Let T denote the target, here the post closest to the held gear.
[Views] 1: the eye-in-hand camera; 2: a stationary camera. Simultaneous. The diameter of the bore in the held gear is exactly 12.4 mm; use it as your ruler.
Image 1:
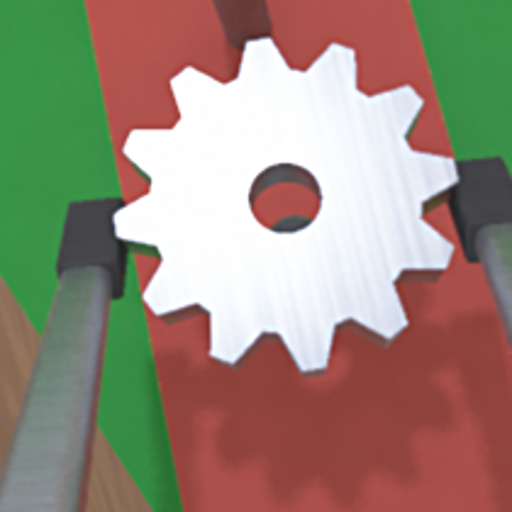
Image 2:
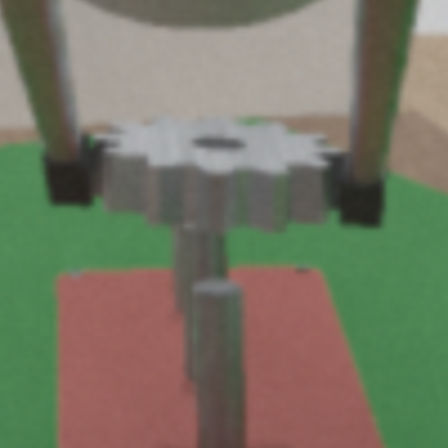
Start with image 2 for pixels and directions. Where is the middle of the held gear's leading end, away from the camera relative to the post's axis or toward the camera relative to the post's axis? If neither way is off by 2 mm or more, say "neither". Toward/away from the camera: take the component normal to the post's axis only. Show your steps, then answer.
Image 2: leading end at (216, 202), post at (217, 285)
Image 1: leading end at (287, 217), post at (294, 244)
Let g be the gap along the axis, d the offset away from image 2's camera, and s the offset to the right in image 2
s ≈ 0.3 mm
In image 2 it looks 18.5 mm out along the axis: 0.96 g + 0.26 d = 18.5
In image 1 it looks 4.8 mm out along the axis: 0.22 g + 0.96 d - 0.17 s = 4.8
Solving: g = 19.1 mm, d = 0.7 mm
So: neither

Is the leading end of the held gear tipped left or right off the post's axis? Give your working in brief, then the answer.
Leading end at (216, 202)
10 mm back along its center line: (218, 157)
If it were straight, that would be at (215, 157)
The difference has a component of 2.7 px right
At about 4.51 px/mm, that's 2.7 / 4.51 = 0.6 mm
Its upper end leans asin(0.6 / 10) = 3° that way, so its leading end points left
So: left

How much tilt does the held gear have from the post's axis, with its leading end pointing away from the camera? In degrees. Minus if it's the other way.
1
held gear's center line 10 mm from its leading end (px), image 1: (285, 202)
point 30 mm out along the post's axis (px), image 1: (280, 205)
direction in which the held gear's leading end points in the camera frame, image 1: [0.08, 0.27, 0.96]
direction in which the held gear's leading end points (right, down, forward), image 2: [-0.08, 0.90, 0.43]
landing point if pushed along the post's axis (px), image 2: (218, 284)
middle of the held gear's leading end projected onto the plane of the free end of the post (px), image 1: (295, 240)

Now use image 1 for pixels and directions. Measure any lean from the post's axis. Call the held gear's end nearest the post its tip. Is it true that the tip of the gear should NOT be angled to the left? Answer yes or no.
yes
